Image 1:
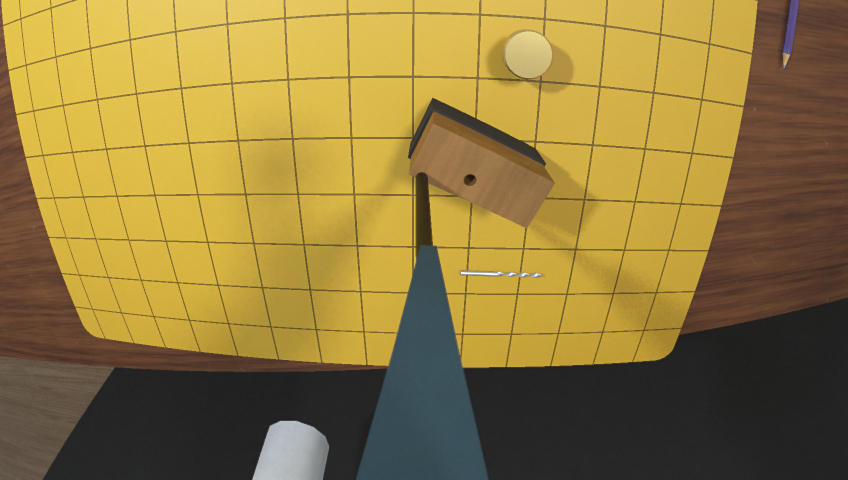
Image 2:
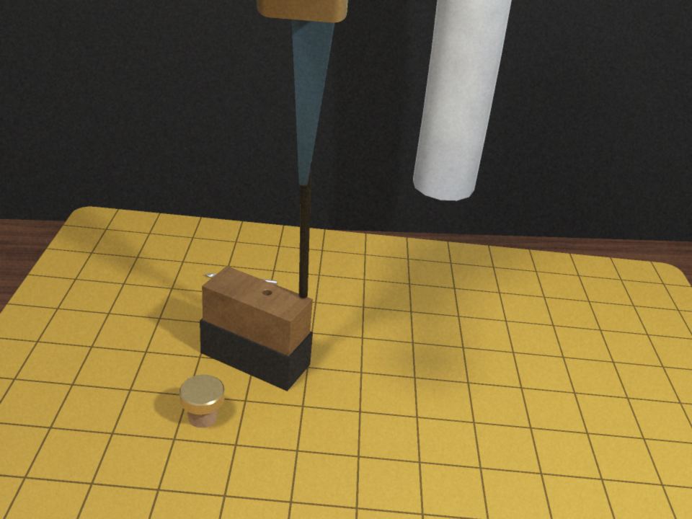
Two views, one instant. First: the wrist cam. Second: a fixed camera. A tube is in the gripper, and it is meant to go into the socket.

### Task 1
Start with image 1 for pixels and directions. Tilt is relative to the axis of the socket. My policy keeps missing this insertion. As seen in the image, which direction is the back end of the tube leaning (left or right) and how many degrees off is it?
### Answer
Right, 2.3 degrees
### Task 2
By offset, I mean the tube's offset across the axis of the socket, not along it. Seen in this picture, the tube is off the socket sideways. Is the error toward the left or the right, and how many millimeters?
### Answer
Toward the left, 26.6 mm
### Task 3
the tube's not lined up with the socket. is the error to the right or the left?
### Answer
to the left
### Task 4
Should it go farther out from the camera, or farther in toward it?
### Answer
Farther out from the camera, 3.9 mm.
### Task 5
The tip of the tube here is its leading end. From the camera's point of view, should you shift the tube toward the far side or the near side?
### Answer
The far side
